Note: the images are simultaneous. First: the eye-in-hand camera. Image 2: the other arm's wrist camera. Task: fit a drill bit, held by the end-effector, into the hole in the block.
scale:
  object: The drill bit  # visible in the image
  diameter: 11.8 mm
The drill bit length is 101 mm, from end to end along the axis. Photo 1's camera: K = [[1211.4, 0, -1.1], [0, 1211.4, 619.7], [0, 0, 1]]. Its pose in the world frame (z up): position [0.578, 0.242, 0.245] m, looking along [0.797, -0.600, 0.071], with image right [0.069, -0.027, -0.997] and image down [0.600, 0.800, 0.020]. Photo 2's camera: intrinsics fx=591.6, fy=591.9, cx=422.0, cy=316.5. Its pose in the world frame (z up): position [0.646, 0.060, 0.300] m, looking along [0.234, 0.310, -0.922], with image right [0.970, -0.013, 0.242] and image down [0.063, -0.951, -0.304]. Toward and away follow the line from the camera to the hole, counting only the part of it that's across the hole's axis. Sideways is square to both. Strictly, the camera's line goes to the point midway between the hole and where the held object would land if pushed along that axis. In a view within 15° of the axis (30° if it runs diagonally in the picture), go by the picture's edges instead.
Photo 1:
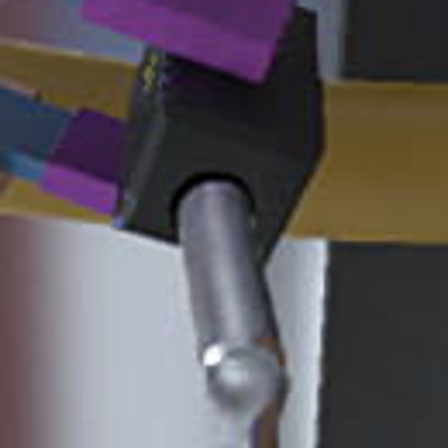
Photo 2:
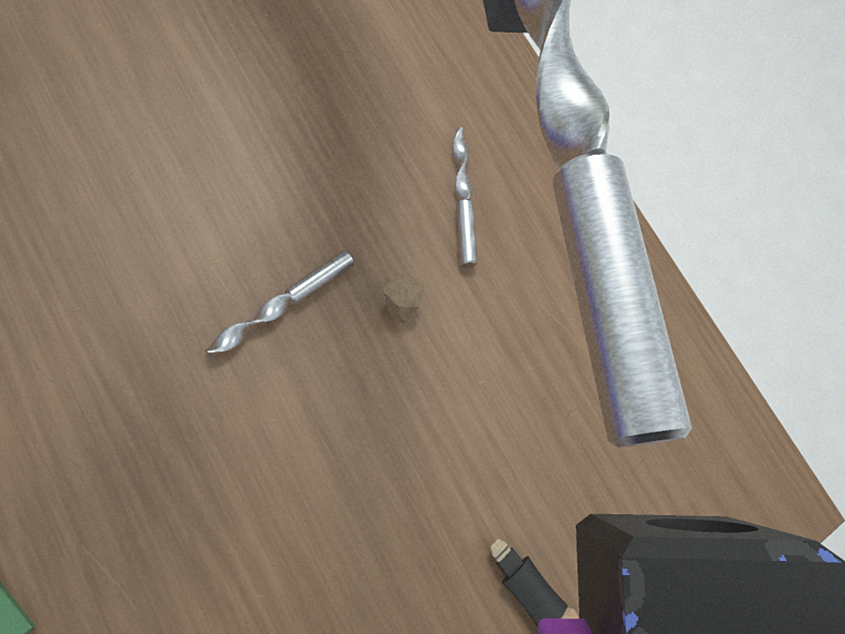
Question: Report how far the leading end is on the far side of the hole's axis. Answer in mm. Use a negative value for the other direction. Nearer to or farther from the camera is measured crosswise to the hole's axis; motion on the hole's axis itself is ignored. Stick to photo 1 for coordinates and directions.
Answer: -7.1

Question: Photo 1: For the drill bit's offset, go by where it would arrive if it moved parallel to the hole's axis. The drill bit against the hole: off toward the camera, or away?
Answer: toward the camera

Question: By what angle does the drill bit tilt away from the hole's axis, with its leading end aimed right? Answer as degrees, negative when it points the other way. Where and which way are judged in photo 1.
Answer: -7

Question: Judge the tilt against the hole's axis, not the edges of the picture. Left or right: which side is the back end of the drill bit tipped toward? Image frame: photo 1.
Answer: Right

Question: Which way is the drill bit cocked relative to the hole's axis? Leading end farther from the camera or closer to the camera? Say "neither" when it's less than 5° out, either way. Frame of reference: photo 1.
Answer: Farther
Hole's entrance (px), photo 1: (212, 208)
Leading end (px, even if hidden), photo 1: (213, 212)
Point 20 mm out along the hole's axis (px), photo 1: (208, 280)
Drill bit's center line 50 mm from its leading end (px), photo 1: (248, 393)
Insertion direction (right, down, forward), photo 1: [0.13, -0.80, 0.59]
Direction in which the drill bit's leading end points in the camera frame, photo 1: [0.03, -0.72, 0.69]
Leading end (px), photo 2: (650, 442)
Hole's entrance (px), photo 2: (699, 525)
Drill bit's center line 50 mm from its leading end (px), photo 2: (580, 145)
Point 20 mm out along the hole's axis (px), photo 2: (688, 385)
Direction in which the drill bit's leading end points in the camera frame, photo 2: [0.13, 0.95, -0.29]
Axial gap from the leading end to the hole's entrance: 11.5 mm
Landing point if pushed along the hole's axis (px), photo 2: (656, 526)
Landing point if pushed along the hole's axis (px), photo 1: (215, 171)
